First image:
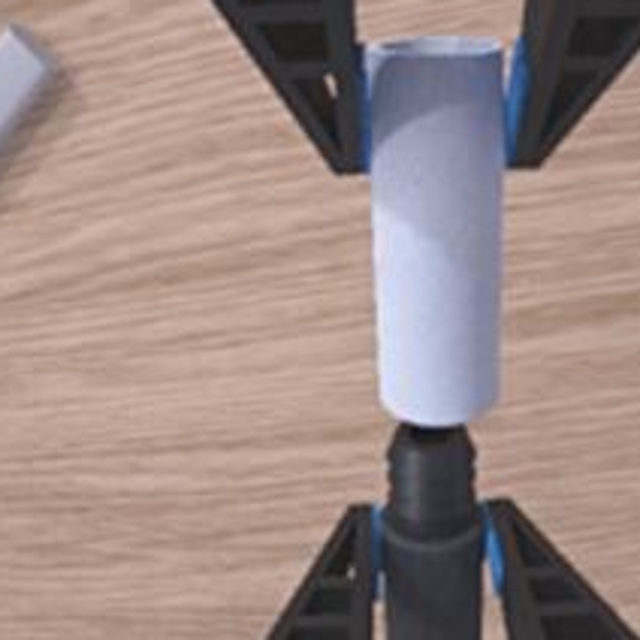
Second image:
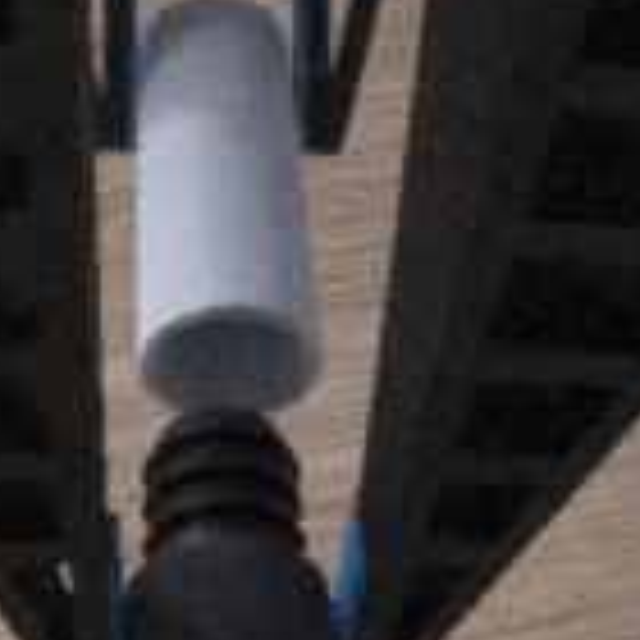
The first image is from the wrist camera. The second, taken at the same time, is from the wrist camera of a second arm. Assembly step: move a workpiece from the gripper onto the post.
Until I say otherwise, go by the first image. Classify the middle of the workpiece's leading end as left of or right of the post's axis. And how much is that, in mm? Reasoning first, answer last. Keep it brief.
Leading end at (440, 395), post at (431, 432)
Gap along the axis ≈ 7.0 mm
Pushed straight on, it lands at (440, 438)
Its miss has a component of 9.3 px right
Scale that way ≈ 7.16 px/mm
Offset = 9.3 / 7.16 = 1.3 mm
=> 1.3 mm right
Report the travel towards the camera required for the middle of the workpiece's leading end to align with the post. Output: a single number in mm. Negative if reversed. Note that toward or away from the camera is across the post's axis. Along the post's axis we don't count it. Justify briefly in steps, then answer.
The first image: leading end at (440, 395), post at (431, 432)
The second image: leading end at (231, 369), post at (219, 443)
Let g be the gap along the axis, d the offset away from the first image's camera, and s the offset to the right in the first image
s ≈ 1.3 mm
In the first image it looks 5.1 mm out along the axis: 0.84 g + 0.54 d = 5.1
In the second image it looks 6.4 mm out along the axis: 0.8 g - 0.6 d - 0.01 s = 6.4
Solving: g = 7.0 mm, d = -1.4 mm
=> -1.4
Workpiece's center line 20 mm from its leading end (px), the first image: (438, 257)
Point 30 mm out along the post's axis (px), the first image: (428, 230)
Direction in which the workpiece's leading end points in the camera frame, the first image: [0.02, 0.93, 0.37]
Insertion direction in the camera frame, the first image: [0.02, 0.93, 0.37]
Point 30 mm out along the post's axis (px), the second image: (207, 204)
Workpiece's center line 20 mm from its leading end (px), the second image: (222, 213)
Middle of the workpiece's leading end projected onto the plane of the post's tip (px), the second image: (235, 432)
